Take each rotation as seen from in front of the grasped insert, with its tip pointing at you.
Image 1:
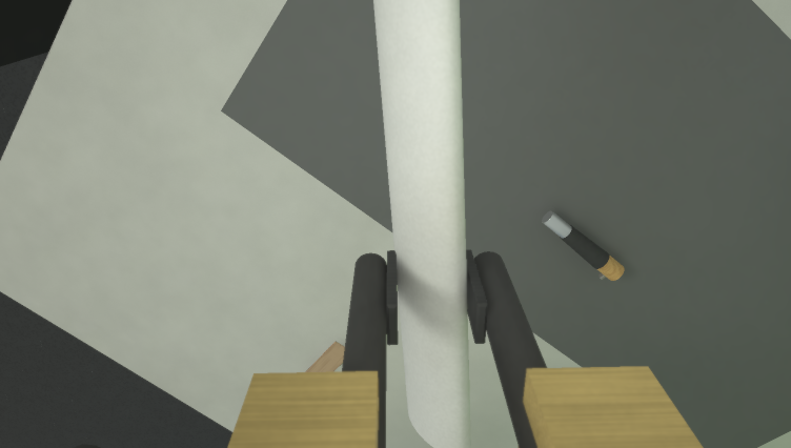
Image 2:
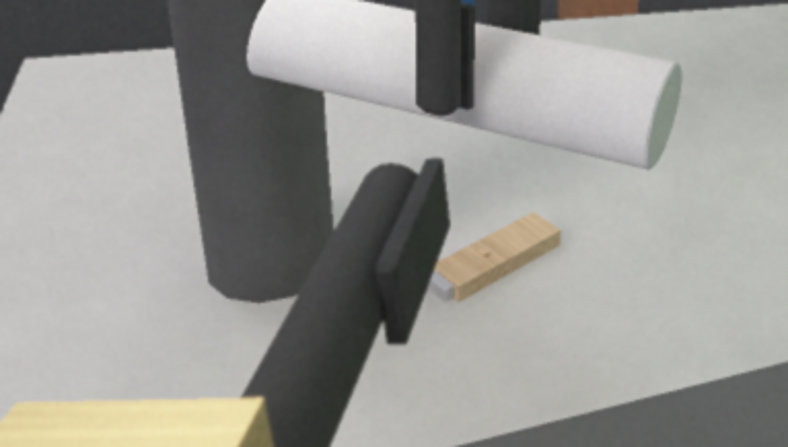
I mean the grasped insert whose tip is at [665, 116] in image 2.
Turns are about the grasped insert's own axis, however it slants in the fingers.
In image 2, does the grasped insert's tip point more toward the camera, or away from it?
Toward

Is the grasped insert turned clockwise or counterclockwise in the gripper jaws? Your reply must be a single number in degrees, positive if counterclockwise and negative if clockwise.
-32

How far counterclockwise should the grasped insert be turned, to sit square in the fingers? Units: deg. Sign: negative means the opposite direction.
+32
